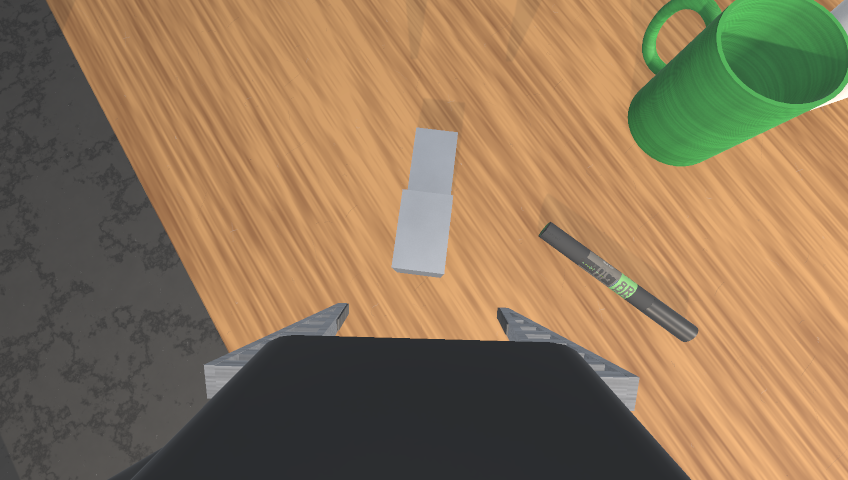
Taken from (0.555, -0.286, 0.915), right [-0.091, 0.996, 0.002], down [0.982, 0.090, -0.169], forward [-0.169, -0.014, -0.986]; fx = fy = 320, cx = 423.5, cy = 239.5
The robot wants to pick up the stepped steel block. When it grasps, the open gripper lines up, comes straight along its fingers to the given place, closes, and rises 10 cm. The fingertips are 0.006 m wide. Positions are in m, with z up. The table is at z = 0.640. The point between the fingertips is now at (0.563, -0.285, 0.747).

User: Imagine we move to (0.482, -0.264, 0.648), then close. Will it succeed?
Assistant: No.

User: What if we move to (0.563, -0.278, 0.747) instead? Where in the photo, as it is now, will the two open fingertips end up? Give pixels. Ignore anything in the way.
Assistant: (363, 309) and (511, 314)

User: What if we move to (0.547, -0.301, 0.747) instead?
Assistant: (323, 275) and (468, 279)

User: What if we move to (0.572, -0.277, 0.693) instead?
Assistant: (378, 320) and (491, 323)

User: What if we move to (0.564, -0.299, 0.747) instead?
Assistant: (322, 307) and (469, 312)

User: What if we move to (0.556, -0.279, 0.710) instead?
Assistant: (374, 295) and (495, 298)

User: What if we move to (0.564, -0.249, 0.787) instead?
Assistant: (417, 324) and (613, 329)

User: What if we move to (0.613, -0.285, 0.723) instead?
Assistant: (347, 397) and (482, 401)
